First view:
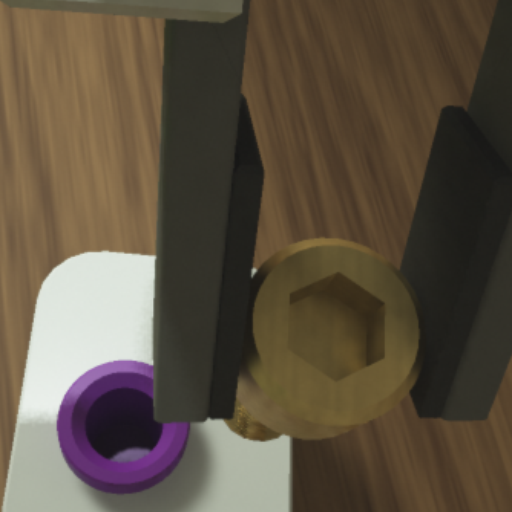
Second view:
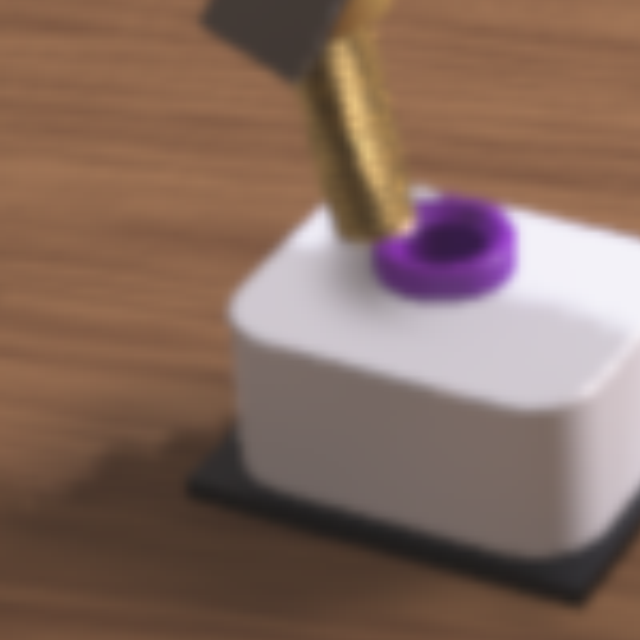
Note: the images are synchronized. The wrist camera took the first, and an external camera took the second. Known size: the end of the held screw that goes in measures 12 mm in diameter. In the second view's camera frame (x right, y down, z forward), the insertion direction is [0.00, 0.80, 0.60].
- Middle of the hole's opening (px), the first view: (124,420)
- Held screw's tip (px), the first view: (258,401)
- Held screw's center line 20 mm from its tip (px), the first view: (285,375)
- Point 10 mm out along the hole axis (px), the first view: (124,400)
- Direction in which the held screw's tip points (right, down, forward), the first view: [-0.17, 0.29, 0.94]
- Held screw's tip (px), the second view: (374,224)
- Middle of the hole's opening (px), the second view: (444,233)
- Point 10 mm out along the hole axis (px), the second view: (440,172)
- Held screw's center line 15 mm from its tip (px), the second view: (350,126)
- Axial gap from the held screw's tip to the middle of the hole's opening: 0.0127 m
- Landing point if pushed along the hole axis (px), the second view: (380,302)
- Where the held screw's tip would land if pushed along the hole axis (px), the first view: (246,426)
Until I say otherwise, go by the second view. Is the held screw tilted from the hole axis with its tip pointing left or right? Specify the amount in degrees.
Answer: 8° right
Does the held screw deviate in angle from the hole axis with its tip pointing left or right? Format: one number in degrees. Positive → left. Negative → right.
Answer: -8
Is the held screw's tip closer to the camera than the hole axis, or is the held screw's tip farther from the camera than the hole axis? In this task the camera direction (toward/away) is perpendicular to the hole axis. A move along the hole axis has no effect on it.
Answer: Closer
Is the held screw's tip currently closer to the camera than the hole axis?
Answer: Yes
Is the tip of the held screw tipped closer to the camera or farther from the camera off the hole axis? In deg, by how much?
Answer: 3° closer
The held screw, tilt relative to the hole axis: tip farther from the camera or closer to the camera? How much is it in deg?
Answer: 3° closer
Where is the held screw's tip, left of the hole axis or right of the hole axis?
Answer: Left
